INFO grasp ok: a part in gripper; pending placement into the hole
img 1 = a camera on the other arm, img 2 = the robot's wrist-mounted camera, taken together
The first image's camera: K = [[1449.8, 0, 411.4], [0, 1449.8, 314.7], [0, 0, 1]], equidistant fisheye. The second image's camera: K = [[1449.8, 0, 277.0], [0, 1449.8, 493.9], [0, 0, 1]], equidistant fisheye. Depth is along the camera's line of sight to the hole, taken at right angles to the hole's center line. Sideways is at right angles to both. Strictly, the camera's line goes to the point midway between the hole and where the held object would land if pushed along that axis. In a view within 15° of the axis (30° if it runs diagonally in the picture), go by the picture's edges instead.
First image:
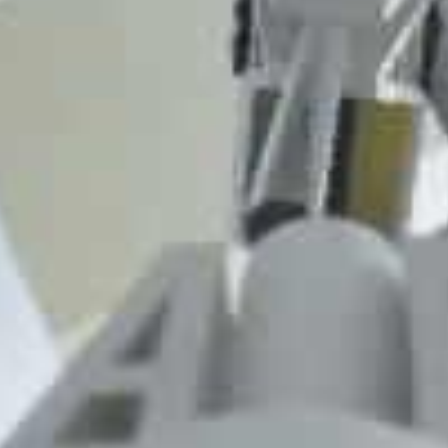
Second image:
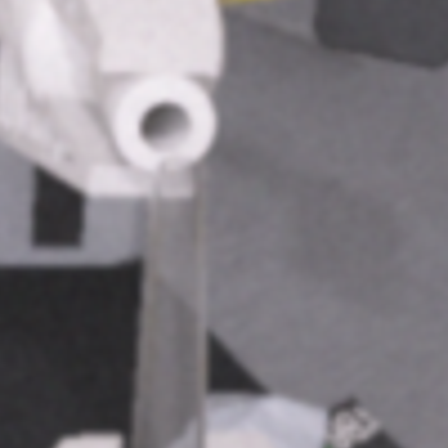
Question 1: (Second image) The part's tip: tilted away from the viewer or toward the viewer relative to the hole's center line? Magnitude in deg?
5 degrees away

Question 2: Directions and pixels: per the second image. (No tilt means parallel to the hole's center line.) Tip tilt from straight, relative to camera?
5° away from the camera.

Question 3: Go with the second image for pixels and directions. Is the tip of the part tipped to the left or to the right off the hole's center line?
Right

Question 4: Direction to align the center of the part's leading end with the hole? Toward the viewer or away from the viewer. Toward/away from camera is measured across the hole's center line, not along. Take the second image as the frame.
Toward

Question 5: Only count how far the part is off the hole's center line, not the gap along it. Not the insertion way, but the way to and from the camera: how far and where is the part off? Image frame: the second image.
4.2 mm too far from the camera
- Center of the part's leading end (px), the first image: [280, 230]
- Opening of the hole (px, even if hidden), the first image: [324, 286]
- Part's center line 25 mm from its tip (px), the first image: [297, 155]
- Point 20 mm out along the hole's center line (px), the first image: [333, 180]
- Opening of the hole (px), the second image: [165, 127]
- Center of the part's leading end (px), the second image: [178, 178]
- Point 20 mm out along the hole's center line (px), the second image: [190, 174]
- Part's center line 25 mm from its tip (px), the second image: [175, 247]
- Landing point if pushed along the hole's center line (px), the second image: [167, 157]
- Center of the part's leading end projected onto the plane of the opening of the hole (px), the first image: [272, 281]
